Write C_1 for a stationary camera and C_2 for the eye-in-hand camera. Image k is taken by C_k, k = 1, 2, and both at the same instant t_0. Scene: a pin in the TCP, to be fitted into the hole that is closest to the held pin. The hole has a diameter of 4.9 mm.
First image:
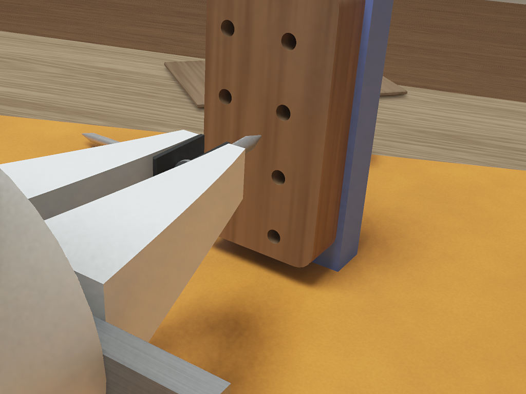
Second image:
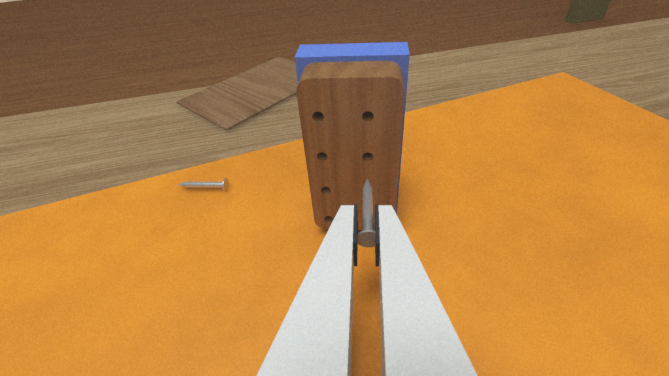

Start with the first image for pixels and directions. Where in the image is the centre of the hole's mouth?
(283, 112)
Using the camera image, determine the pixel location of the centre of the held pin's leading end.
(260, 136)
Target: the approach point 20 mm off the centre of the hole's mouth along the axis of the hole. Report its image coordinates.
(244, 131)
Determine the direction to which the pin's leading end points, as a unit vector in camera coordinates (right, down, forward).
[0.52, -0.38, 0.76]
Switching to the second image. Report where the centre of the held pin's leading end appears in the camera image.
(367, 179)
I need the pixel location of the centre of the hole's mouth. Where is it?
(367, 156)
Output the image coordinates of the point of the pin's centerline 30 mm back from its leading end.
(368, 232)
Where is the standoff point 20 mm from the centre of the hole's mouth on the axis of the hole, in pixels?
(366, 185)
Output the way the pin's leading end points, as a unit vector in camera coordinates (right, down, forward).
[0.05, -0.68, 0.73]
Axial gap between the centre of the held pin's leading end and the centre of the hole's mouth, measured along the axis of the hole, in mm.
11.7 mm
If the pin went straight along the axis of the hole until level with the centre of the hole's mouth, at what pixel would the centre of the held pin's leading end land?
(367, 163)
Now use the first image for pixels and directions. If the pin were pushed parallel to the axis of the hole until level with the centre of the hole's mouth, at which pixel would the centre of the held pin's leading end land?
(282, 125)
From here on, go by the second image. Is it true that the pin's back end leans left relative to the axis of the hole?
no
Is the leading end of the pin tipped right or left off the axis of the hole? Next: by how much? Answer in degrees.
left, 2°
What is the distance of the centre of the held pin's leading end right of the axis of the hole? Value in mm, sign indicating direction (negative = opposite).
0.1
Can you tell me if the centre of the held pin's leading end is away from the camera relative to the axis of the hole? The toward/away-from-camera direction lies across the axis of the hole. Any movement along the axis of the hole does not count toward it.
yes
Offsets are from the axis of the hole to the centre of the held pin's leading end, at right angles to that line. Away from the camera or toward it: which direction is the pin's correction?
Toward the camera.
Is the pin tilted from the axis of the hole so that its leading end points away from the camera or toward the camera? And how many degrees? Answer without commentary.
toward, 1°
